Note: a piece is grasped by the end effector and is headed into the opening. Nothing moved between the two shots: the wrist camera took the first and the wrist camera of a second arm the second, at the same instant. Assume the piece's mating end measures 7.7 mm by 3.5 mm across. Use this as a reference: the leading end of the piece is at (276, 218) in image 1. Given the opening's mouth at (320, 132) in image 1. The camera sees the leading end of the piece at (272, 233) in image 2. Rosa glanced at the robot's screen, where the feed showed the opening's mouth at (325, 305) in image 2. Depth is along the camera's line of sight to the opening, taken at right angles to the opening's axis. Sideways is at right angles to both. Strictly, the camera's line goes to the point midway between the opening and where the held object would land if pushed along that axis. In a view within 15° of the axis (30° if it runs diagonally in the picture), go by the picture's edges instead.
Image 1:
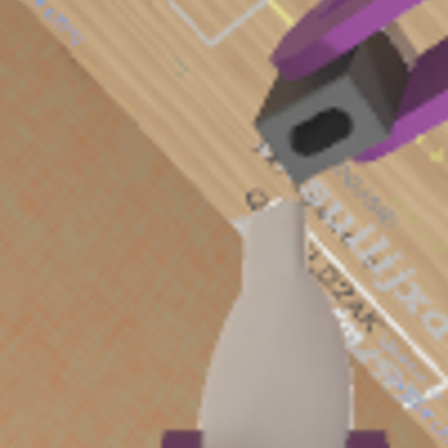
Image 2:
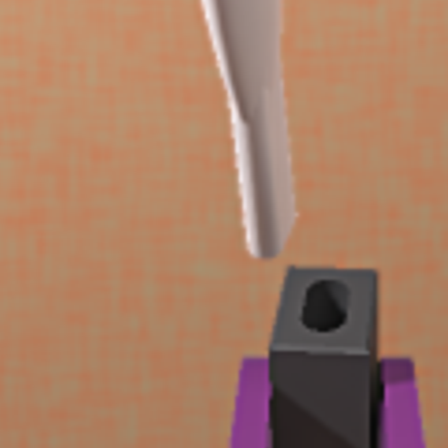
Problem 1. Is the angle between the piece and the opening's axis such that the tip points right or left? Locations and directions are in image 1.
Left
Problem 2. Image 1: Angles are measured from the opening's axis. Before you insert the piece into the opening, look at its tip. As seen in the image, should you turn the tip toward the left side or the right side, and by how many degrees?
The right side, 8.6 degrees
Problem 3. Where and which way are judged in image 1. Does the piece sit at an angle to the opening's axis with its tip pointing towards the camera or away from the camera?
Away
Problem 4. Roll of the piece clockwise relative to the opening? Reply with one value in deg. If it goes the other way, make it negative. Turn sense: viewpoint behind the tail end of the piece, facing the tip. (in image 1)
11.3
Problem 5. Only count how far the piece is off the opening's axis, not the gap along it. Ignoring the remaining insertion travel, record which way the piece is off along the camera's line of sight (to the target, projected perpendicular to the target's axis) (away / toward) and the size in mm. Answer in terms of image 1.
Away, 12 mm
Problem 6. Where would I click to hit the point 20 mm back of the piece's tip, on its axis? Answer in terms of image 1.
(275, 291)
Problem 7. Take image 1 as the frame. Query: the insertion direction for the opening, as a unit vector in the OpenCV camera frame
[0.19, -0.34, 0.92]
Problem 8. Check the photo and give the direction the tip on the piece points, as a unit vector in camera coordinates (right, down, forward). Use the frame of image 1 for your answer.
[-0.01, -0.25, 0.97]
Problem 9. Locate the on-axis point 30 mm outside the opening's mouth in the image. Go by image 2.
(321, 12)
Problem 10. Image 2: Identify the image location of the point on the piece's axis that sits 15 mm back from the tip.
(259, 120)
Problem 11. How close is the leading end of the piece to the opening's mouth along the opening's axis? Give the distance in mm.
1 mm
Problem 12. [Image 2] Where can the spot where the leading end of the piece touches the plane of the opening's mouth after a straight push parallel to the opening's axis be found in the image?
(273, 241)
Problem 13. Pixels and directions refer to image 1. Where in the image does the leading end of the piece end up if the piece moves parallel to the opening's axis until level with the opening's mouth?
(277, 214)
